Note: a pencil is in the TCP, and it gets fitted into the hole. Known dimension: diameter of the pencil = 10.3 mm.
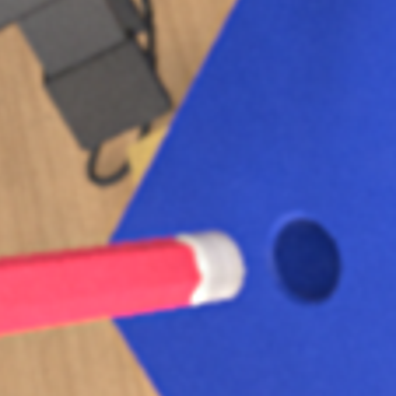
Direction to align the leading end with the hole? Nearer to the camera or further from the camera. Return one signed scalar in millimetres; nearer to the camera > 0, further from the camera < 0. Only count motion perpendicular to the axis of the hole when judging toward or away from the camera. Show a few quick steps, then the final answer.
Leading end at (223, 263), hole at (301, 259)
Gap along the axis ≈ 16.9 mm
Pushed straight in, it lands at (297, 257)
Its miss has a component of 4.4 px further from the camera
Scale that way ≈ 4.8 px/mm
Offset = 4.4 / 4.8 = 0.9 mm
Answer: 0.9
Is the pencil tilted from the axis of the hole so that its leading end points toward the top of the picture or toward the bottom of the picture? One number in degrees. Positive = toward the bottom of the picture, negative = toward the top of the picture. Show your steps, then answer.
Leading end at (223, 263)
30 mm back along its center line: (63, 285)
If it were straight, that would be at (68, 276)
The difference has a component of 8.9 px toward the bottom of the picture
At about 7.26 px/mm, that's 8.9 / 7.26 = 1.2 mm
Its rear end leans asin(1.2 / 30) = 2° that way, so its leading end points toward the top of the picture
Answer: -2
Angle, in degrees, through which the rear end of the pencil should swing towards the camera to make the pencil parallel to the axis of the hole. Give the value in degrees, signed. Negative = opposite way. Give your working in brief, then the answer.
If it were straight, the pencil would be seen about 45° from end-on
It's seen about 48° from end-on
Its rear end leans 48 - 45 = 3° further from the camera, so its leading end points nearer to the camera
Answer: 3
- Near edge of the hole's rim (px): (336, 256)
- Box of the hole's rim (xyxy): [269, 217, 337, 301]
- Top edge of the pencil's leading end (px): (218, 237)
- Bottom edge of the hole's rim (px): (309, 301)
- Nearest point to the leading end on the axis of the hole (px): (228, 265)
